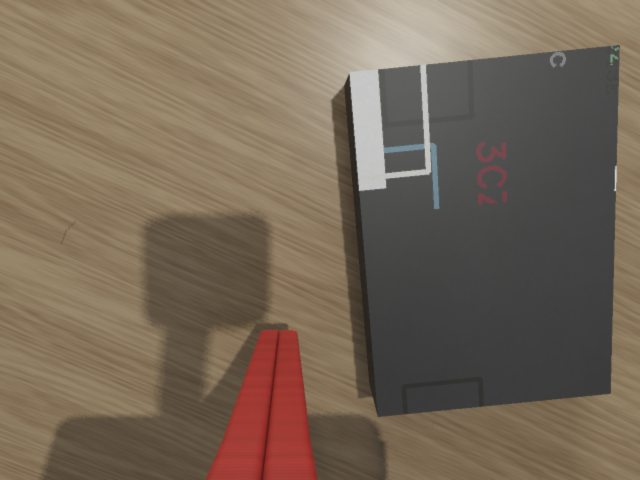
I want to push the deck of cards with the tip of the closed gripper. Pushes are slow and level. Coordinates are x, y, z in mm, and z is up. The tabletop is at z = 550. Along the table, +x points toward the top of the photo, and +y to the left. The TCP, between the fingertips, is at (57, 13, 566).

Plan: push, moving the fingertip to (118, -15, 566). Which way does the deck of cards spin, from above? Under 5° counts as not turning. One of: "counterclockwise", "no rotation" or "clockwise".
clockwise
